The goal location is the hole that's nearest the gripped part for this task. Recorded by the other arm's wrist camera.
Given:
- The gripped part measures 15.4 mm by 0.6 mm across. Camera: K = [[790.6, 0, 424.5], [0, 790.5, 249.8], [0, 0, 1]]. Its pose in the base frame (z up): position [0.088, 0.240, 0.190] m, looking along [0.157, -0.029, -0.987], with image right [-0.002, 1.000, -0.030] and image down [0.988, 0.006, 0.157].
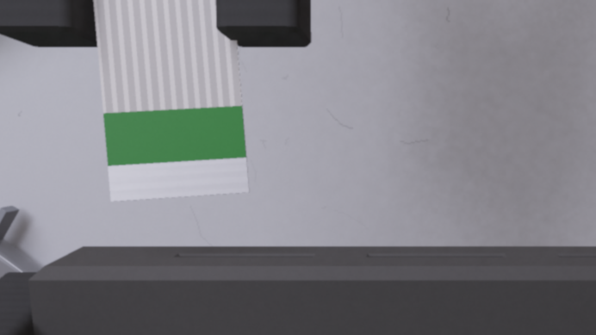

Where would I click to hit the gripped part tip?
(181, 196)
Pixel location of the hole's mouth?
(245, 255)
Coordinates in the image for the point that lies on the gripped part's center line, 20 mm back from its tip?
(166, 21)
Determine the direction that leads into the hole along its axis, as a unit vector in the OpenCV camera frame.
[0.00, 0.98, 0.22]
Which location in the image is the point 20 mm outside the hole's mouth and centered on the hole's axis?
(236, 86)
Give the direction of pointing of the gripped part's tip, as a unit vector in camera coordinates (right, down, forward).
[0.07, 1.00, 0.04]
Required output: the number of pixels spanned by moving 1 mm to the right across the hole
8.5
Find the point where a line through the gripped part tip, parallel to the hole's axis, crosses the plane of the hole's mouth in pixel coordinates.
(185, 261)
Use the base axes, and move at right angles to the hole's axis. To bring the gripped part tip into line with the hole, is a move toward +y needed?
Yes
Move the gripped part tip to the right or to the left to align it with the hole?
Right
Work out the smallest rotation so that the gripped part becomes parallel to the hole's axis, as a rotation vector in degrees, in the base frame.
[0, 10, -5]
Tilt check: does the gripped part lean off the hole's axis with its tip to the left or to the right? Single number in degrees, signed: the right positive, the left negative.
1
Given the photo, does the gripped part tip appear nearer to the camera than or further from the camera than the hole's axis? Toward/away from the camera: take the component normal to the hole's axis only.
Nearer
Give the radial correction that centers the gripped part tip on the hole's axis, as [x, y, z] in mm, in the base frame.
[-0.2, 6.2, -3.2]
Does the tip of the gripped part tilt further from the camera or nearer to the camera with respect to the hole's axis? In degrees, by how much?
Nearer, 11 degrees
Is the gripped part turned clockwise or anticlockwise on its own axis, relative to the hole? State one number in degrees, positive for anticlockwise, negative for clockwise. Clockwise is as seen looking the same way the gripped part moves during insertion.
8
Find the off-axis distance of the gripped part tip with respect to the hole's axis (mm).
7.0 mm
